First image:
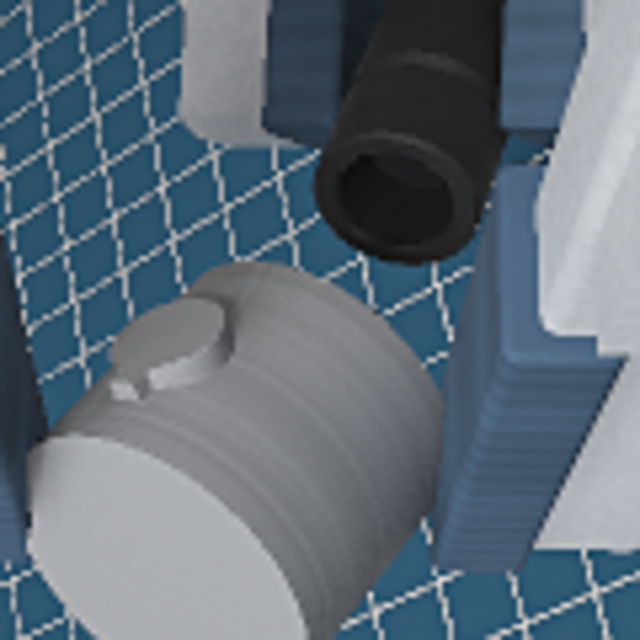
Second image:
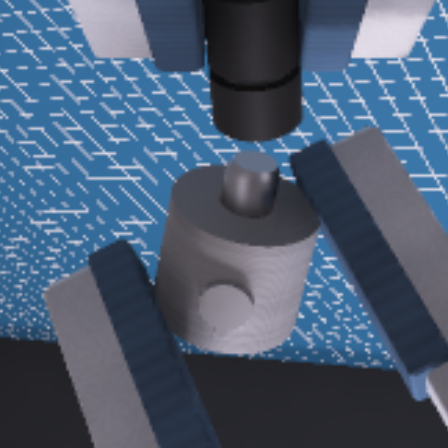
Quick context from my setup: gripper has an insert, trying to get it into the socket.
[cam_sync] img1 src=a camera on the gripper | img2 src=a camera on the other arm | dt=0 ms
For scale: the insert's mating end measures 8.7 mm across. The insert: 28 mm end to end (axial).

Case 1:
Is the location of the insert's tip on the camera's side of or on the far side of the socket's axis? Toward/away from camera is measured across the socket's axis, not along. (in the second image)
Far side
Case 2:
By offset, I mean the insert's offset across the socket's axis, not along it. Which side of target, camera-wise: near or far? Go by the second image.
Far.
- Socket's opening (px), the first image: (394,204)
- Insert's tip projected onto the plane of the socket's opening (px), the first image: (395,245)
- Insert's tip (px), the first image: (361,338)
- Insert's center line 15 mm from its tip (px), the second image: (238,241)
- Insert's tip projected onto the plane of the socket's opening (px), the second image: (251,103)
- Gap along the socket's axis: 10.7 mm
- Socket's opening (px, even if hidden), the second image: (257,118)
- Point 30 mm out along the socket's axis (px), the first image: (287,487)
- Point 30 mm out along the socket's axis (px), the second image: (268,273)
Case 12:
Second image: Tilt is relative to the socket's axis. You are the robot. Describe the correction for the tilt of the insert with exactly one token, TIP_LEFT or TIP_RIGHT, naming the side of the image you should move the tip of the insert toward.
TIP_LEFT
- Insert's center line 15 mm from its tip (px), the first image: (256,459)
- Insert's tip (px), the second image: (255,161)
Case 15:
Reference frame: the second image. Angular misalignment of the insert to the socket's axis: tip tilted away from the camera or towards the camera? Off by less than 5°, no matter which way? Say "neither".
Away
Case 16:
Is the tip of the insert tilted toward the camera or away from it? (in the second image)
away
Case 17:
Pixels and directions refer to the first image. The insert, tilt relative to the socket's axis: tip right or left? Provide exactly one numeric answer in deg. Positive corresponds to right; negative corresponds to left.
16
